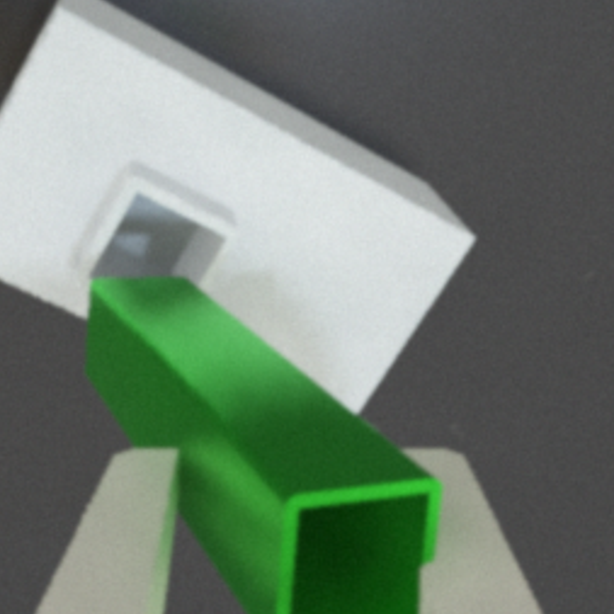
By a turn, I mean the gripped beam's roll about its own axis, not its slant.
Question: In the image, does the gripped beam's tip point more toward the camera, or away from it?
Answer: away

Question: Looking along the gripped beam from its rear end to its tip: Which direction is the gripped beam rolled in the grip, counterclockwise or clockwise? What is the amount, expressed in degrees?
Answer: clockwise, 5°
